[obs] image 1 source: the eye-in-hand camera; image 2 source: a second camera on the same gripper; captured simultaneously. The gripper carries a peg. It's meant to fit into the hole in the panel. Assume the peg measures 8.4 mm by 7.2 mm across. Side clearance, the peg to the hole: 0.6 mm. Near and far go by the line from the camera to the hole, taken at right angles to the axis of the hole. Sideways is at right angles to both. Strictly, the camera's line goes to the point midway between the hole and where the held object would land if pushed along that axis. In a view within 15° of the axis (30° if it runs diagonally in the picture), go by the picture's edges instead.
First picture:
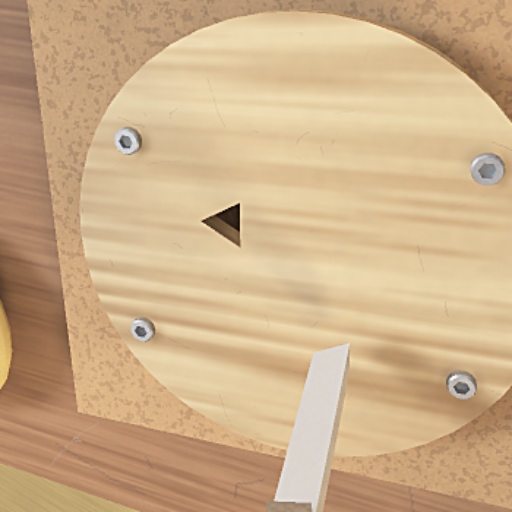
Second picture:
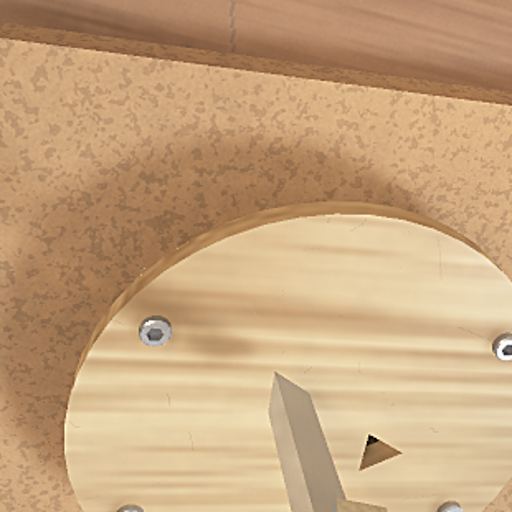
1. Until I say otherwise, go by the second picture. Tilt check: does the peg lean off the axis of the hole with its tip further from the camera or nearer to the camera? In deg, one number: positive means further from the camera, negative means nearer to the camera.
+9
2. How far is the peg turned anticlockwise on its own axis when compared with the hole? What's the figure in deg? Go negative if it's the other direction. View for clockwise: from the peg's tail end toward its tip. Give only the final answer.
0
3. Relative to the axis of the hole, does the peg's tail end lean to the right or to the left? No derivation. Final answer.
Right
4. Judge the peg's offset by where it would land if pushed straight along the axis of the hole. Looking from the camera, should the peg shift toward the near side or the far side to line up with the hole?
Far side
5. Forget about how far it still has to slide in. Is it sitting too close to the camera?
Yes
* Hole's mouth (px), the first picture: [226, 224]
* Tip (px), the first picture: [337, 356]
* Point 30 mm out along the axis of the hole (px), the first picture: [167, 295]
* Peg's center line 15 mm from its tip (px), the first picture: [324, 417]
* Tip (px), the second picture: [284, 392]
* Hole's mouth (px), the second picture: [376, 452]
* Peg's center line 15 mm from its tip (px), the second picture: [299, 445]
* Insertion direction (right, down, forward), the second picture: [-0.17, -0.35, 0.92]
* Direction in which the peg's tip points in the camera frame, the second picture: [-0.19, -0.19, 0.96]
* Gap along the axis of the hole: 8 mm
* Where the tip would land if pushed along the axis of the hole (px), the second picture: [278, 363]
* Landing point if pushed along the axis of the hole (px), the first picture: [343, 334]
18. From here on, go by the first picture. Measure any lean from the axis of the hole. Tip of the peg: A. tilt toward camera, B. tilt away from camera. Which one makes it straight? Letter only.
B
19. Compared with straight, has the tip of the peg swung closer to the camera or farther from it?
closer
